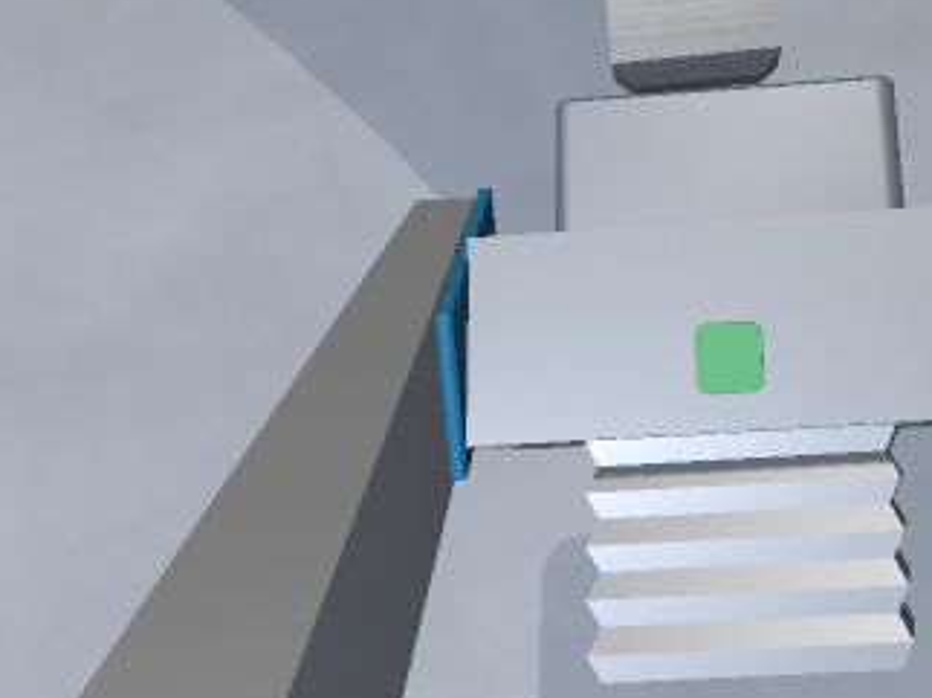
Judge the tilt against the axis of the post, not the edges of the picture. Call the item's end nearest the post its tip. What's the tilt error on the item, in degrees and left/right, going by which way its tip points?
3° right
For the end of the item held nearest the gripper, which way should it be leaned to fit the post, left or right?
right
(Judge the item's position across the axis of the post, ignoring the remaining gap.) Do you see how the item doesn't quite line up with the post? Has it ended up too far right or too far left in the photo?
It's ended up too far right.
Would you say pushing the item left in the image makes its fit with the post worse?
No
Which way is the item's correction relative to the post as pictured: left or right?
Left
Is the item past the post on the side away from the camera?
No
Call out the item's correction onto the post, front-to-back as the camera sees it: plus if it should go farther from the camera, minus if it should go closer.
+4.0 mm
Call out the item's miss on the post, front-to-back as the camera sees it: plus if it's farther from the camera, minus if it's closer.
-4.0 mm
